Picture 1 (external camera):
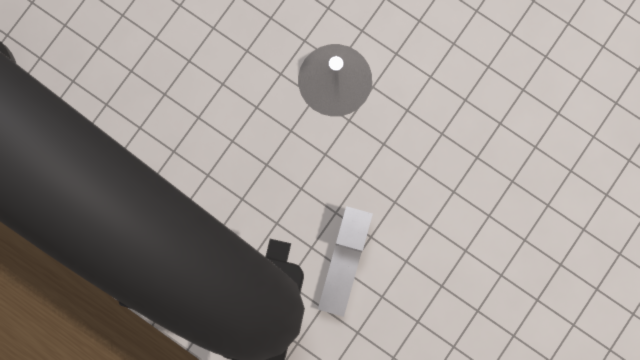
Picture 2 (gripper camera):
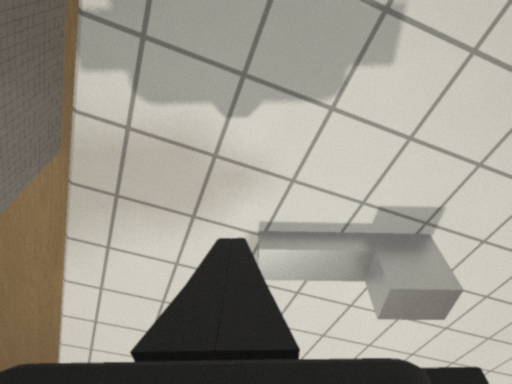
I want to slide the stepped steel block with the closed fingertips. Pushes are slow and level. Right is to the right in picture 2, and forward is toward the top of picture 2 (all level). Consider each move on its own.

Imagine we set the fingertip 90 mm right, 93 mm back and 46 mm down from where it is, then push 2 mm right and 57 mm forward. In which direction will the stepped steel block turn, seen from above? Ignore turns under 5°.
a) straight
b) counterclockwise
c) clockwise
b

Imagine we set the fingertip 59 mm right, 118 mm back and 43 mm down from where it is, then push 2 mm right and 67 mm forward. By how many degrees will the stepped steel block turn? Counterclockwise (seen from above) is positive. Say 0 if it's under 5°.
-29
